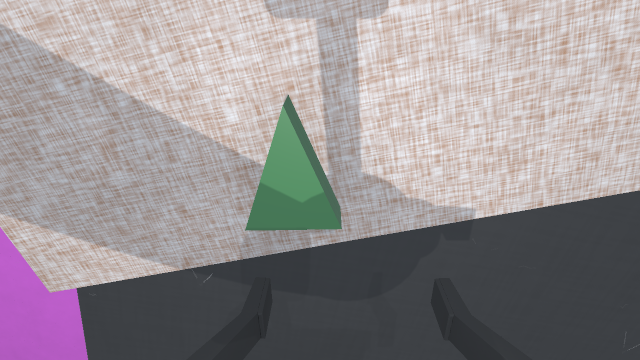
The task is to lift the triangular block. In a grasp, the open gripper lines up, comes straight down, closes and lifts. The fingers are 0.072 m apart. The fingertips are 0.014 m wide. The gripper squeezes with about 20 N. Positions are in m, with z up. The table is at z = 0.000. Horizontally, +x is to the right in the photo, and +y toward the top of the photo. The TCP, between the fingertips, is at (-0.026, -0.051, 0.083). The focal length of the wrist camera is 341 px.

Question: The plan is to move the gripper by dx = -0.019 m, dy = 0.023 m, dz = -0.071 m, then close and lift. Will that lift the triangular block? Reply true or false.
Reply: true

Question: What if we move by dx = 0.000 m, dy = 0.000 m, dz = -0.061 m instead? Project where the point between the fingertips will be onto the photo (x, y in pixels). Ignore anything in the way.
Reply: (345, 216)

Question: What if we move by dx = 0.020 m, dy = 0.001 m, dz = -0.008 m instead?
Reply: (393, 276)
